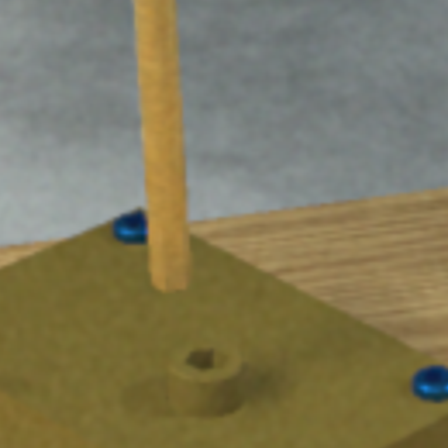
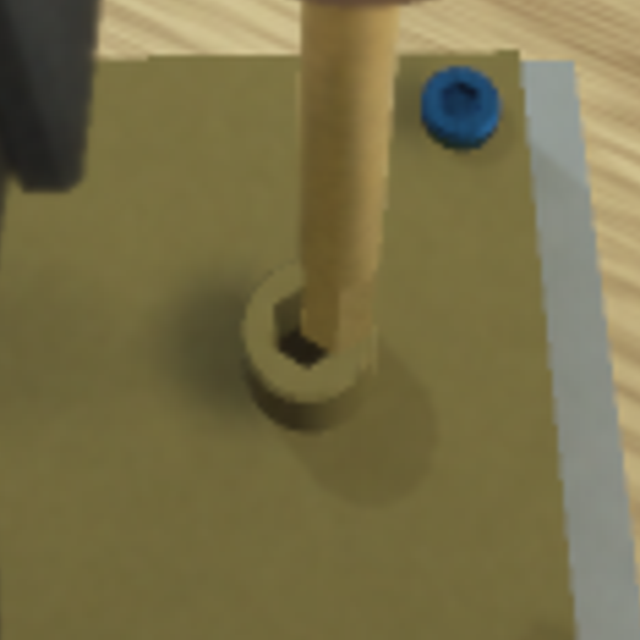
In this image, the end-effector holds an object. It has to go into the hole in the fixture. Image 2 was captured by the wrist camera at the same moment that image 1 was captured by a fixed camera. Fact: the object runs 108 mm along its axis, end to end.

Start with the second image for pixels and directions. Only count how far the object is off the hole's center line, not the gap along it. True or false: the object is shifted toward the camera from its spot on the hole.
True

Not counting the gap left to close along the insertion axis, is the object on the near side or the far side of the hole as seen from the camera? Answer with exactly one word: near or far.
near

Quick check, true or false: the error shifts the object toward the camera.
True

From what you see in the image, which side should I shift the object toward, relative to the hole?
The left

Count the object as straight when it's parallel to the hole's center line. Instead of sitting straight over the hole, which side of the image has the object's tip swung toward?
Left

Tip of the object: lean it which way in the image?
Right
